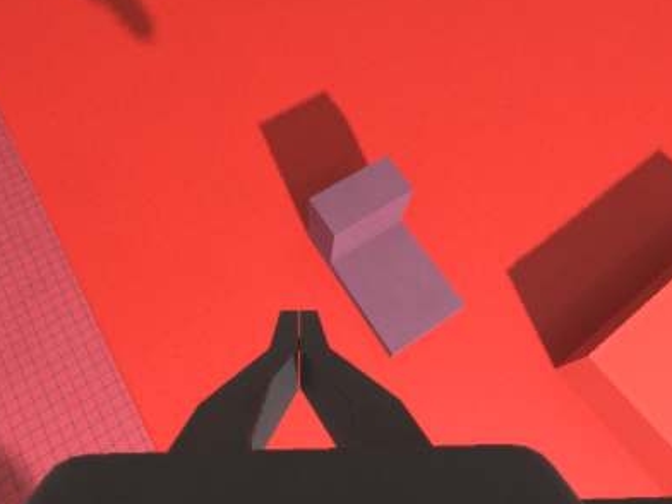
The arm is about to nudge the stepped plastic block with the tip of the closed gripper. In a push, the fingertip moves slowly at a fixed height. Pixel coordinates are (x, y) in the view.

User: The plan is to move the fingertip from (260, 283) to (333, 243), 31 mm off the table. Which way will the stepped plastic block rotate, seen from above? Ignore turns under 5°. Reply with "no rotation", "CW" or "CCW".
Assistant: no rotation
